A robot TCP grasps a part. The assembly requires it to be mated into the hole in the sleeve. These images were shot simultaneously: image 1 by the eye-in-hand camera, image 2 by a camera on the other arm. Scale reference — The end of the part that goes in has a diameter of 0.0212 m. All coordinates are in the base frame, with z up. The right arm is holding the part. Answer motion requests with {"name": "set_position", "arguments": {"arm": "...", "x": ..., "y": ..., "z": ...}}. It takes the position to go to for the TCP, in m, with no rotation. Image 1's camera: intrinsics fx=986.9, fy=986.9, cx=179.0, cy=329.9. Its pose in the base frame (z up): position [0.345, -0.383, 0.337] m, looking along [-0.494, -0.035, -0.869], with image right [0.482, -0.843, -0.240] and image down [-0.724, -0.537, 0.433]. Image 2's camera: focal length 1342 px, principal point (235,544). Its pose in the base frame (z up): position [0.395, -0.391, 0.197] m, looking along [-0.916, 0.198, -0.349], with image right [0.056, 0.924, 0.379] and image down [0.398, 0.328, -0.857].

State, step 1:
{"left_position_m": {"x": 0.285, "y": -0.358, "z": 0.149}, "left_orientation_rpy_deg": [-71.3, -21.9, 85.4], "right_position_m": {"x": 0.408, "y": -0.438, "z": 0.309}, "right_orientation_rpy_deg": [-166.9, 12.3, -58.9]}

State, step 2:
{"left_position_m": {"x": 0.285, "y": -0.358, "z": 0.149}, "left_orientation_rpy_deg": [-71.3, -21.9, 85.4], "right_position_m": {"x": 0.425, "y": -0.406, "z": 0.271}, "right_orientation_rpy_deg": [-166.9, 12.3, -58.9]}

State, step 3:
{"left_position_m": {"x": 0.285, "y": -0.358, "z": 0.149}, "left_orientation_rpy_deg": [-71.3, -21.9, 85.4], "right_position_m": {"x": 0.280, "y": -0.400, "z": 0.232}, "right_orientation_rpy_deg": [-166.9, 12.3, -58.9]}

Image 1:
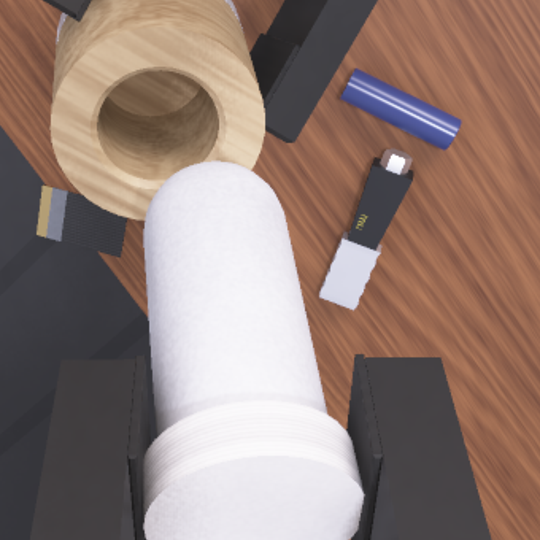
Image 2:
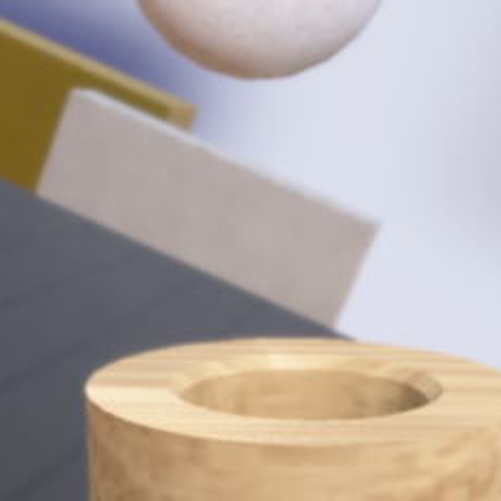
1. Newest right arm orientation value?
[-166.9, 12.3, -58.9]

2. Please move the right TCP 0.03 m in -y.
{"name": "set_position", "arguments": {"arm": "right", "x": 0.280, "y": -0.430, "z": 0.232}}

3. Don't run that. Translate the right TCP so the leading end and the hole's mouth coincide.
{"name": "set_position", "arguments": {"arm": "right", "x": 0.275, "y": -0.387, "z": 0.210}}
